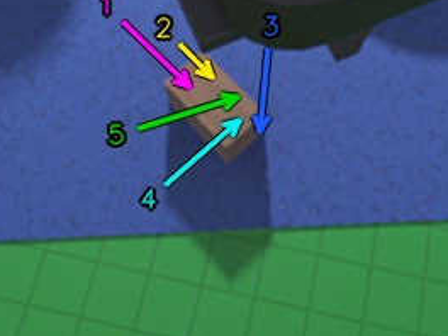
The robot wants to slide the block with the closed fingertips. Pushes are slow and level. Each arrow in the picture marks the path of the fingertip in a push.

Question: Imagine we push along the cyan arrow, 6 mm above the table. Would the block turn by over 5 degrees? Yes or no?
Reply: Yes
